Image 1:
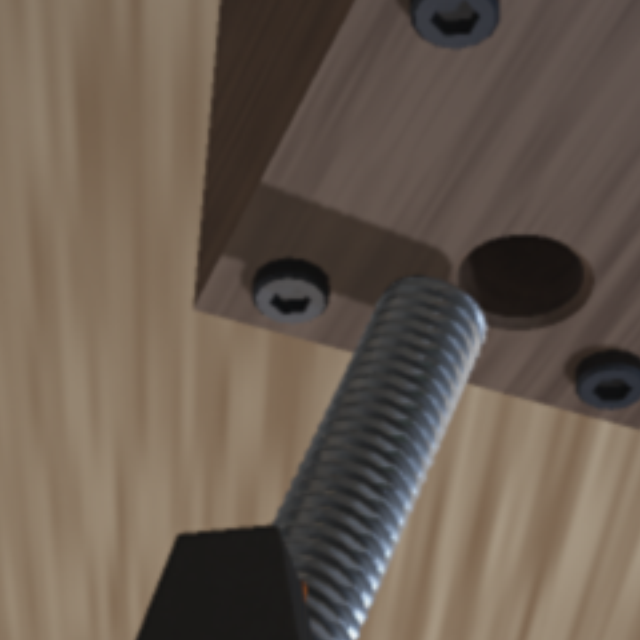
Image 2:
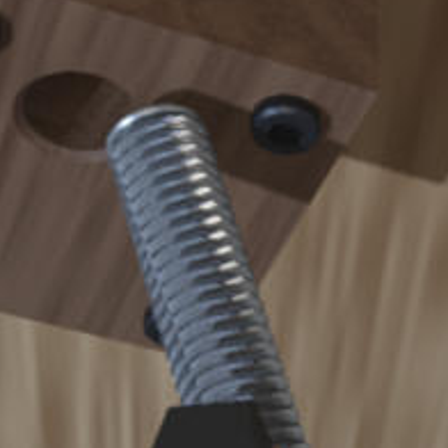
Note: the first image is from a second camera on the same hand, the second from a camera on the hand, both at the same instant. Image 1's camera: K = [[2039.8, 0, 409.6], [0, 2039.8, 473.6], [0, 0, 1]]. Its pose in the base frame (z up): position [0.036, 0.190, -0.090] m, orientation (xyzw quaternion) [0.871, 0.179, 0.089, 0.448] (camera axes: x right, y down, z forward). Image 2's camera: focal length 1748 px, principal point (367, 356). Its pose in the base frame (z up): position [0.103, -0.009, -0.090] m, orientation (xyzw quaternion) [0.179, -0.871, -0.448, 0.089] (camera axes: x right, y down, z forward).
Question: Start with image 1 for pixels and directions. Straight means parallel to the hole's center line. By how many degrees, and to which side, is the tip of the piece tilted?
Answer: 17.2° to the right
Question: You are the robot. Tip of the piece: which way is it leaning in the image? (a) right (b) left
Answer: a
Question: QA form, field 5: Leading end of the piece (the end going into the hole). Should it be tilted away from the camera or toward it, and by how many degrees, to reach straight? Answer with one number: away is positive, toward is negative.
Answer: -6.8°
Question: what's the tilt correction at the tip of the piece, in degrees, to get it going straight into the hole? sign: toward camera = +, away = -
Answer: +6.8°
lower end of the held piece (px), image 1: (433, 314)
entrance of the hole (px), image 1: (520, 283)
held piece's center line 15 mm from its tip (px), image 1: (365, 465)
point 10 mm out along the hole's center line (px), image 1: (524, 395)
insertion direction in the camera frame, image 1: [0.00, -0.81, 0.58]
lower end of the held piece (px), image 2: (154, 134)
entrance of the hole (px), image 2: (79, 118)
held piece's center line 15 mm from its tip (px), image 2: (203, 292)
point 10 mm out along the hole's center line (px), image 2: (65, 216)
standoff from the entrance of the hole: 2.3 mm
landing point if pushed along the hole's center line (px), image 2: (156, 112)
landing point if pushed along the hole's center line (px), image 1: (433, 289)
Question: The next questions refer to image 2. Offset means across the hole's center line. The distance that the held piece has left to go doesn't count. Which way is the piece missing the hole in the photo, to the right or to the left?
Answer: It's missing it to the right.
